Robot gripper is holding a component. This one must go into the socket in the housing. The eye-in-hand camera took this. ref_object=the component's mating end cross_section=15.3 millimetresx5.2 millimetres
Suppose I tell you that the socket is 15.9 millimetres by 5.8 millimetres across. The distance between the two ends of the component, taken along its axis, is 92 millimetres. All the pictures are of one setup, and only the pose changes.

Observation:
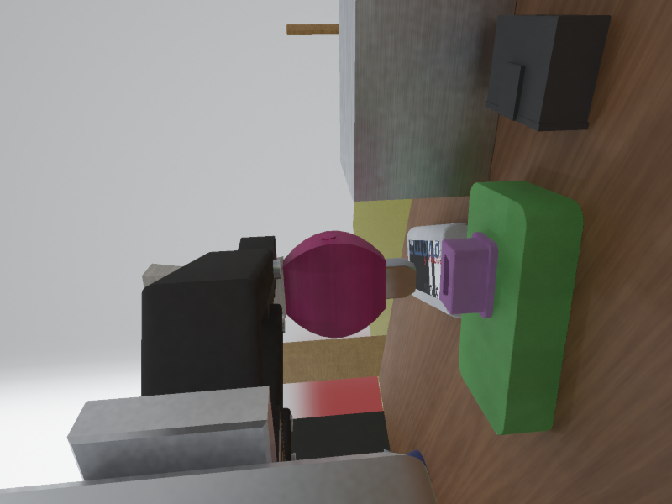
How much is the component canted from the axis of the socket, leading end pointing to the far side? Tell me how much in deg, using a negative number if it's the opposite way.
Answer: 0

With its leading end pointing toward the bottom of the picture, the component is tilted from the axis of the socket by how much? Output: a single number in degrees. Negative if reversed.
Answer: 0

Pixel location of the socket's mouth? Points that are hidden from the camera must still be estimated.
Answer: (446, 276)

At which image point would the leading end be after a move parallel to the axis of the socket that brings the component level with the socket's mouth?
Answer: (446, 277)

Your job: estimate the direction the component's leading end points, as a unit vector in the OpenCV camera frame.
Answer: [1.00, -0.06, 0.08]

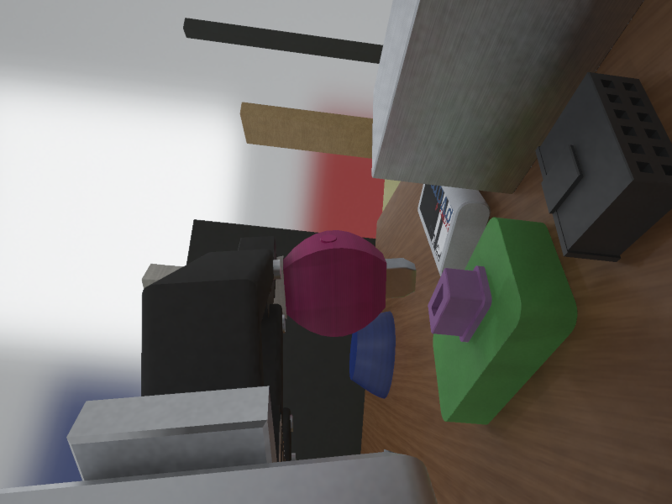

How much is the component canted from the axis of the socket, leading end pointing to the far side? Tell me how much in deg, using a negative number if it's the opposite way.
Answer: 0

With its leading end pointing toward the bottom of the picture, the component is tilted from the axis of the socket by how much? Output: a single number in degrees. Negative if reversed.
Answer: -9

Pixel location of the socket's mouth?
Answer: (437, 301)

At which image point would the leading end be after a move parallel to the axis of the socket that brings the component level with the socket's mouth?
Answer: (446, 282)

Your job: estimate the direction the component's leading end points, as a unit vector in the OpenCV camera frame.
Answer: [0.99, -0.06, 0.09]

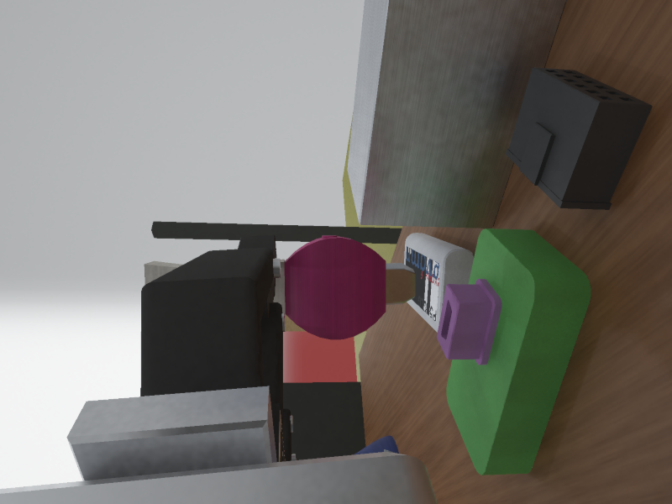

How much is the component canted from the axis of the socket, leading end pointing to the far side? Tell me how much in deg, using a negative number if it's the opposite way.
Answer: -1

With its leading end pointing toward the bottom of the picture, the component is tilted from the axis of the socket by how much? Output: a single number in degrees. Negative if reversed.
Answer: -2

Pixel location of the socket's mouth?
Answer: (446, 321)

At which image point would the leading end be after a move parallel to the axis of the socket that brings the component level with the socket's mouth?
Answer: (447, 284)

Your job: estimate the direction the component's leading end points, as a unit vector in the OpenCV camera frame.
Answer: [0.99, -0.01, 0.11]

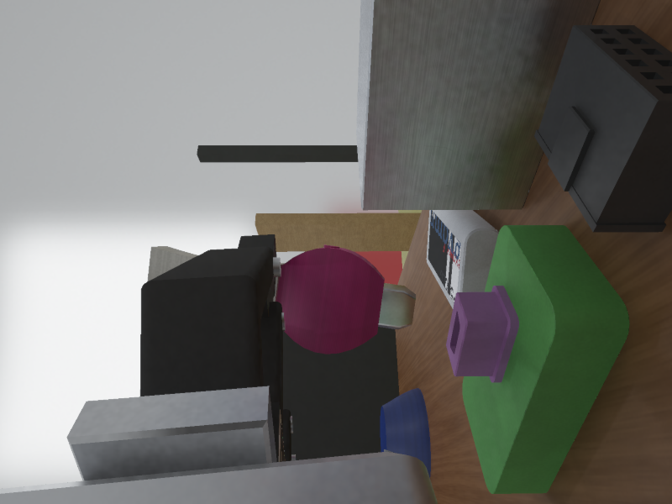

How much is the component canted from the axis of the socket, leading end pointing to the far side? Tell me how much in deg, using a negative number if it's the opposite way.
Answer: -5

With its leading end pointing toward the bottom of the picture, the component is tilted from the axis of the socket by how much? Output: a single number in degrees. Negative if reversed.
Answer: 9

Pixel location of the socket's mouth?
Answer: (455, 334)

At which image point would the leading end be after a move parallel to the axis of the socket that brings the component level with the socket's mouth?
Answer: (447, 310)

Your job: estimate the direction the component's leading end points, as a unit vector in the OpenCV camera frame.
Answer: [0.99, 0.14, -0.10]

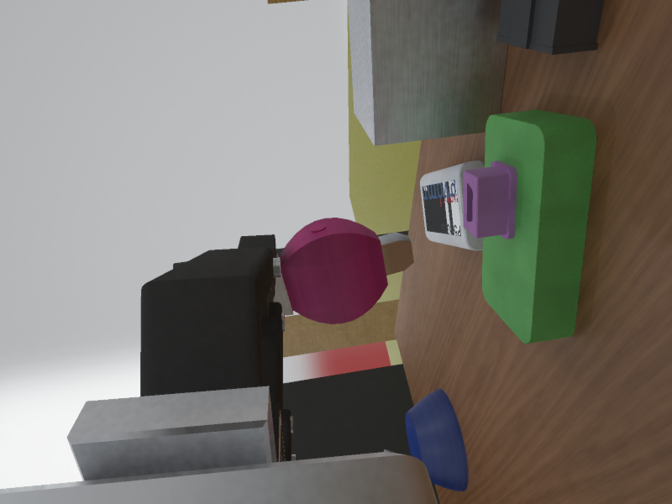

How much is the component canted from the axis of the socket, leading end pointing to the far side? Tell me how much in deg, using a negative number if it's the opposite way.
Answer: 0

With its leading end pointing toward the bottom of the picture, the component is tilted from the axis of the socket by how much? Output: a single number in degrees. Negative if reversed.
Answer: -7

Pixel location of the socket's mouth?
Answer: (469, 204)

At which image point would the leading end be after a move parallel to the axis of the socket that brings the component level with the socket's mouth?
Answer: (487, 239)

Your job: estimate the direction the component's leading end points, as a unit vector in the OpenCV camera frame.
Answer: [0.96, -0.26, 0.08]

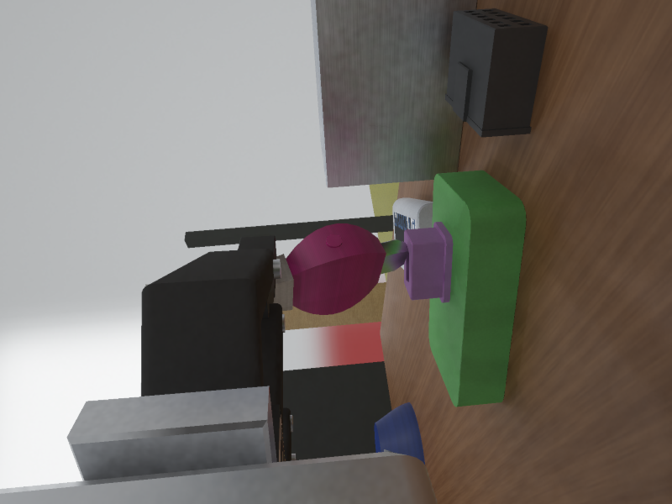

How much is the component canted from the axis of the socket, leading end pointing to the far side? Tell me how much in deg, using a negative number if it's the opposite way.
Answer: 15

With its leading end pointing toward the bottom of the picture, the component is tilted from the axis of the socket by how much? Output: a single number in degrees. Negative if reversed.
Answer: -8

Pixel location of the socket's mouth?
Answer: (407, 264)

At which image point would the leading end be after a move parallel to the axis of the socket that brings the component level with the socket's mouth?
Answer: (406, 254)

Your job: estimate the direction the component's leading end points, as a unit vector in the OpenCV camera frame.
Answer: [0.93, -0.21, 0.30]

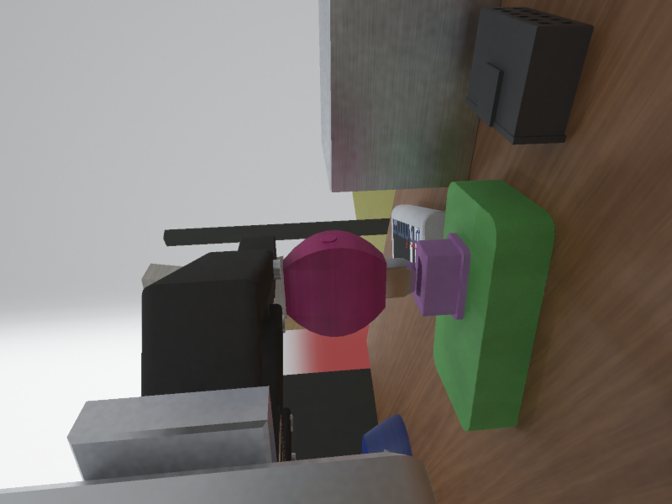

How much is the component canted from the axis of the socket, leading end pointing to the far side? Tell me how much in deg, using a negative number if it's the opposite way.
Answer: 0

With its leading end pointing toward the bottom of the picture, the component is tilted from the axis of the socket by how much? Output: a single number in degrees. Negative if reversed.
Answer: 0

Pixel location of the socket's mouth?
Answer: (419, 278)

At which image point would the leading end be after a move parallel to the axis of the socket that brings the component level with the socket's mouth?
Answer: (419, 278)

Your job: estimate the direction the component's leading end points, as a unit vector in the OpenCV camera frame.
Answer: [0.99, -0.06, 0.09]

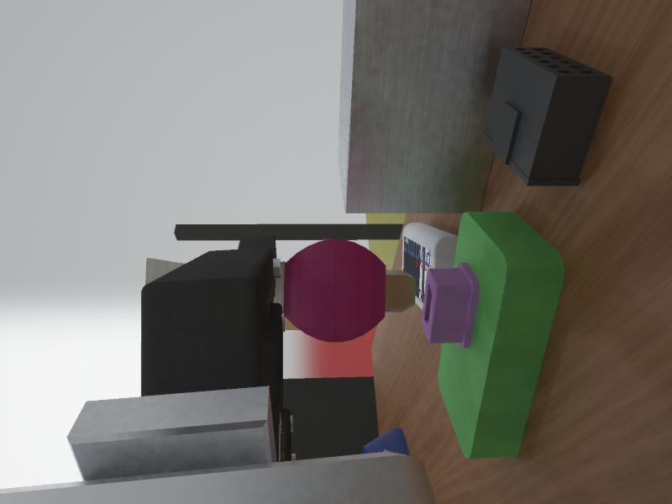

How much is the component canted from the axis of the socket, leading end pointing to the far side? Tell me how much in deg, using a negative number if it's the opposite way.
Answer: 1

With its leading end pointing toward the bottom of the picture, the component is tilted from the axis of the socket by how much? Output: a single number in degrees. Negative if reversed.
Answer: 2

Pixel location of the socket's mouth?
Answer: (428, 305)

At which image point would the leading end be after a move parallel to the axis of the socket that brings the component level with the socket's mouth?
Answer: (429, 291)

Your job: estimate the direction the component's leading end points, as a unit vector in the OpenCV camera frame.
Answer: [1.00, 0.03, 0.09]
